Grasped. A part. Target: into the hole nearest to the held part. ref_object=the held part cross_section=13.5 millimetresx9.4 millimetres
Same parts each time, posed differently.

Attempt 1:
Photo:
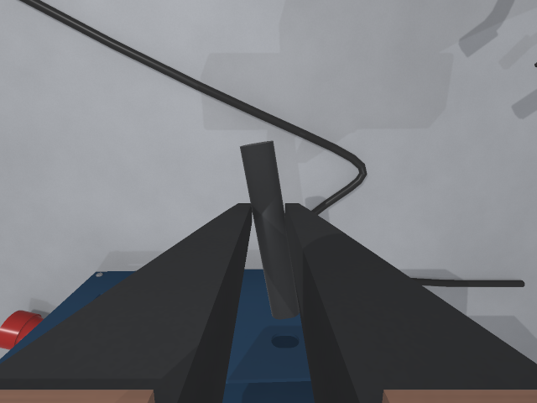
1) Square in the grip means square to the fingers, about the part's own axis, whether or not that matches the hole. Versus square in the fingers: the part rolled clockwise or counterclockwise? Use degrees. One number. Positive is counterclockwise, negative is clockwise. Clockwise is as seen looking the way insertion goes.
0
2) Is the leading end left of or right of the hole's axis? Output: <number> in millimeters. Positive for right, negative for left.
-0.1
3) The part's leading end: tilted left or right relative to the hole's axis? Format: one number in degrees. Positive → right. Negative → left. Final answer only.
9
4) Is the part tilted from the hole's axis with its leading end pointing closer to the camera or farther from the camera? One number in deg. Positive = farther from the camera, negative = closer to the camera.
1
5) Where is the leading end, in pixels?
(285, 311)

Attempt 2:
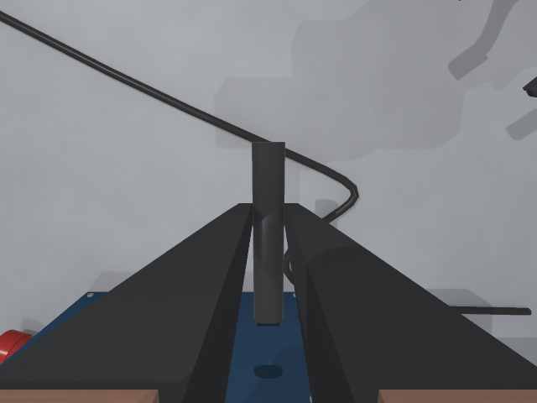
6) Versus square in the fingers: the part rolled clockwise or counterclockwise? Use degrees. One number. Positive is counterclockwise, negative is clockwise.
0
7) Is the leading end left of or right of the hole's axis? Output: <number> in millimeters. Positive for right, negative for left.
0.0
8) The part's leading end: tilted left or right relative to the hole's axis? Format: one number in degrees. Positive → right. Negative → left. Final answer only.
0
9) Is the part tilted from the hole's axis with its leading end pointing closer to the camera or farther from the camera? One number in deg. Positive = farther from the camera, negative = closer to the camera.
0
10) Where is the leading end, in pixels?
(268, 317)

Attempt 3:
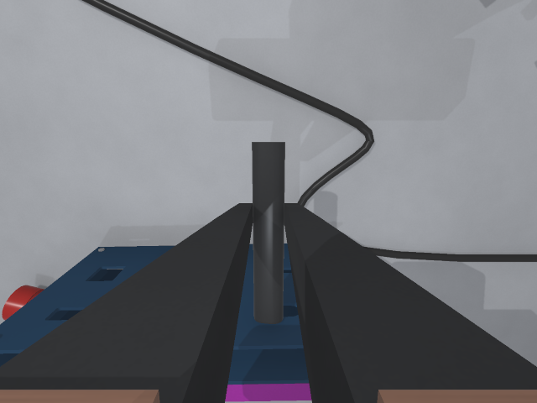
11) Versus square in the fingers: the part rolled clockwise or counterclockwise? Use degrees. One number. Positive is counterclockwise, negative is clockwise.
-8
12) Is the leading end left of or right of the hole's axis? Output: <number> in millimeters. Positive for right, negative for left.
-8.5
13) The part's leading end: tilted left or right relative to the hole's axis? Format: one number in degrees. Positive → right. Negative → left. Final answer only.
-1
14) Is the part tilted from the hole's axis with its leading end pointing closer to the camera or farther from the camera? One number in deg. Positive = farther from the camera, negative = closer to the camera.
-5
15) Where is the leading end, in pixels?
(268, 317)

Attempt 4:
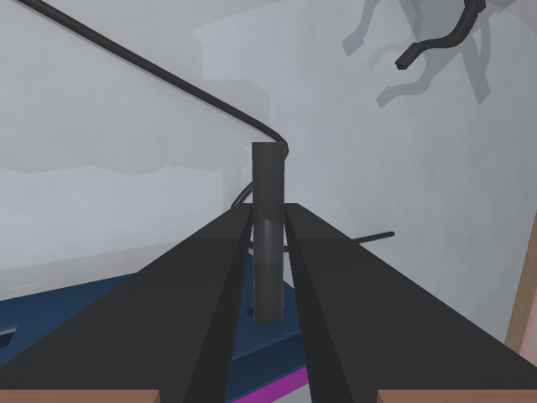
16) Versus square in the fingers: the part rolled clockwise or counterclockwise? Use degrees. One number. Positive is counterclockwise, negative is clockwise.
14
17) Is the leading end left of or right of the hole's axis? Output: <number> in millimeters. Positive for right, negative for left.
4.0
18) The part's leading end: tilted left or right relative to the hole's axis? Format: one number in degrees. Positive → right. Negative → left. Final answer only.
0
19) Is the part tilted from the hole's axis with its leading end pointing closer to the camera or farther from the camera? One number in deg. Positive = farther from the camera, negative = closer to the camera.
0
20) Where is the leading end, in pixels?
(268, 317)

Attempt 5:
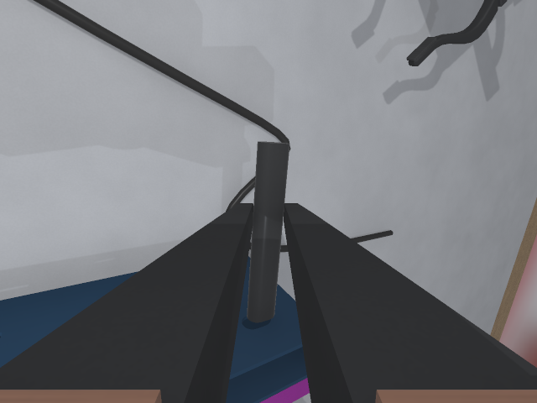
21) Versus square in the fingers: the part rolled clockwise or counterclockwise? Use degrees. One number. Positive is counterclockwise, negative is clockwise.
30
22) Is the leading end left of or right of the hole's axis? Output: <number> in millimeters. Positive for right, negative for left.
1.9
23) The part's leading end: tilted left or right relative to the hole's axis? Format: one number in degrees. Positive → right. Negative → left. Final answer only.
-2
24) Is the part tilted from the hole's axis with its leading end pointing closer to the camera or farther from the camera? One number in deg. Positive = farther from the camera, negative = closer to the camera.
-1
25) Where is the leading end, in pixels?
(260, 314)

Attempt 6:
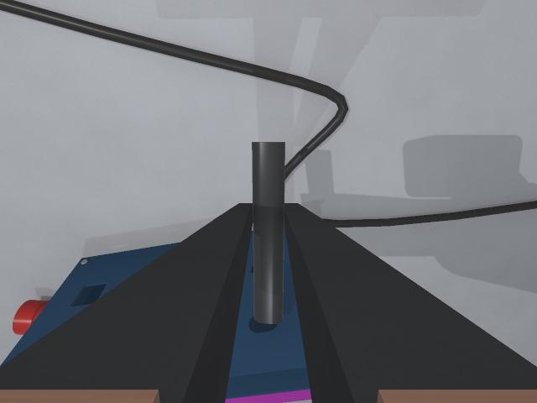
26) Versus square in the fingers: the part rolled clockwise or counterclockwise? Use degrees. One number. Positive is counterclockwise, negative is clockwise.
-8
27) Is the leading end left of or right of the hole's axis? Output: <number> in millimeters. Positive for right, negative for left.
3.0
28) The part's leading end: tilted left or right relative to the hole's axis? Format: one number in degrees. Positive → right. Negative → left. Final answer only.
-15
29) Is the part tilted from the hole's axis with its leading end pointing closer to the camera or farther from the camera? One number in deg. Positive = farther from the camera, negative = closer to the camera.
-18
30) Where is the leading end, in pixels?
(268, 317)
